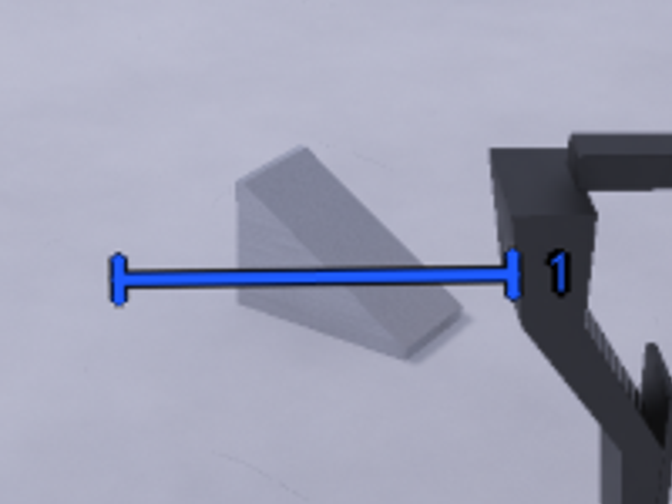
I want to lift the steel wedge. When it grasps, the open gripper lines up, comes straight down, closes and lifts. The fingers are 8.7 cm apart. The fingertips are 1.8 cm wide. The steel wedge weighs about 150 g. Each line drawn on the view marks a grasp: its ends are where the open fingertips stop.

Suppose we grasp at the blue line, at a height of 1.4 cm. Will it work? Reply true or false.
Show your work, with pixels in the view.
Open fingertips: (118, 279) and (513, 274)
Way in: clear.
The fingers overlap it by 1.3 cm from their tips.
They meet a corner or a slope.
That's too steep for friction to hold.
Answer: false
